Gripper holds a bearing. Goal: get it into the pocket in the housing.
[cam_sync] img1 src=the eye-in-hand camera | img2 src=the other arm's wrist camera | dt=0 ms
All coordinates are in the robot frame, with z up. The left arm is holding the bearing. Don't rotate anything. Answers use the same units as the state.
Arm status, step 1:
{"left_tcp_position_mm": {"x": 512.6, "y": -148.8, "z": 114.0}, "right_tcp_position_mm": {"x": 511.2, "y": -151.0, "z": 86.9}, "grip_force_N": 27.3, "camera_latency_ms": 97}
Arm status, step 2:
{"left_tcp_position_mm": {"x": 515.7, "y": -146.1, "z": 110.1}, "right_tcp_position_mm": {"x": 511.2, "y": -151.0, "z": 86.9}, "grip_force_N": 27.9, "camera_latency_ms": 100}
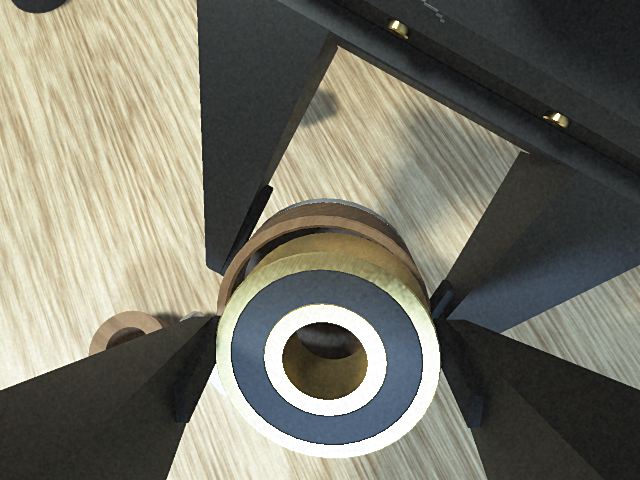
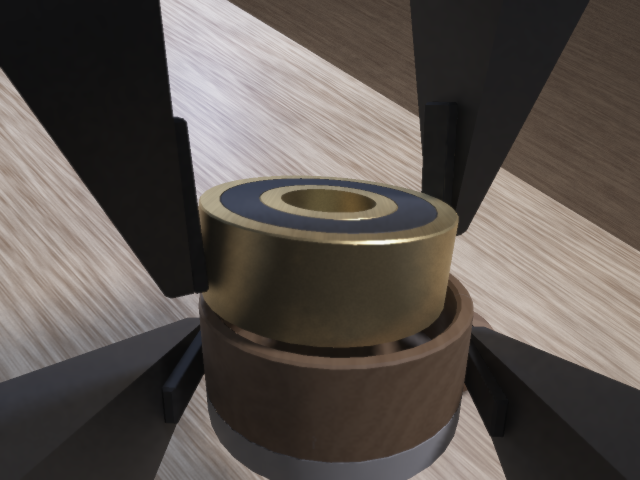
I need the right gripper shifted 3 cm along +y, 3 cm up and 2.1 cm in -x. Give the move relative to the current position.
{"x": -21.0, "y": 30.0, "z": 30.0}
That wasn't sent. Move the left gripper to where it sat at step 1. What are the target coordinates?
{"x": 512.6, "y": -148.8, "z": 114.0}
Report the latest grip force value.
27.9 N
